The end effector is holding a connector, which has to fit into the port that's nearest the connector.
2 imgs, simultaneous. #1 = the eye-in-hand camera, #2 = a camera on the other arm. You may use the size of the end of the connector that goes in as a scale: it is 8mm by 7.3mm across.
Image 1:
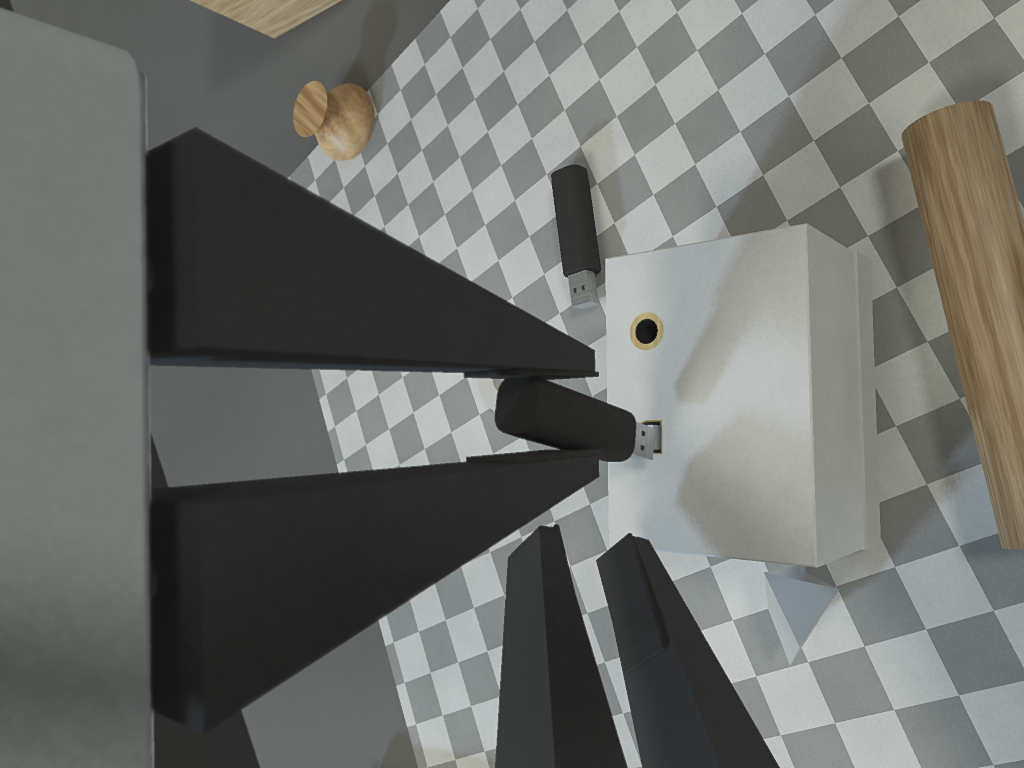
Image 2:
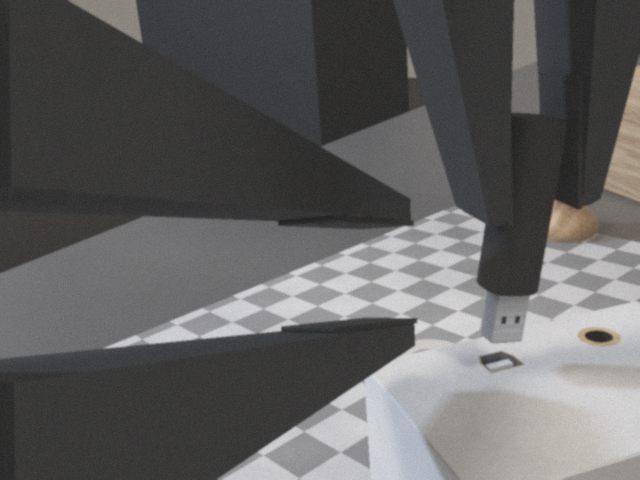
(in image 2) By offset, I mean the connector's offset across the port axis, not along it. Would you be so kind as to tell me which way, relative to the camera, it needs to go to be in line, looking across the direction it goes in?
Away from the camera

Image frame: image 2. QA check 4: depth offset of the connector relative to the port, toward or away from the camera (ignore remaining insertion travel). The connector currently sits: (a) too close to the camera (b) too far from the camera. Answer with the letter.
a

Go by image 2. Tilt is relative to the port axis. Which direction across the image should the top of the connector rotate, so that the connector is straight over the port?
Left

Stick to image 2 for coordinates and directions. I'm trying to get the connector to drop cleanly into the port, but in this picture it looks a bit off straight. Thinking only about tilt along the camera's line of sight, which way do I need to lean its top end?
Toward the camera

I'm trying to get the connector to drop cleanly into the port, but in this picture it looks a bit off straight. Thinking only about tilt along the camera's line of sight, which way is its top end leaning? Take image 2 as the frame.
Away from the camera
